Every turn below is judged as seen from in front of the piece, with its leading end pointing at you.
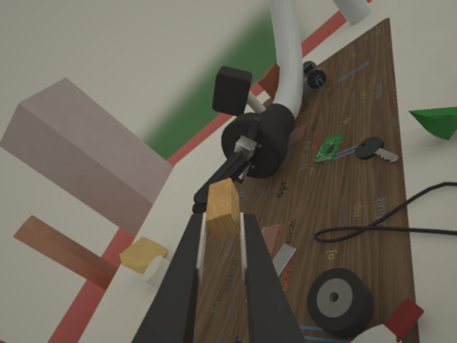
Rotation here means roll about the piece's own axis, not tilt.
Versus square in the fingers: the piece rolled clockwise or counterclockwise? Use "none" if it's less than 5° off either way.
Clockwise
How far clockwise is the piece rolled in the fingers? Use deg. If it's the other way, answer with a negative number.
22
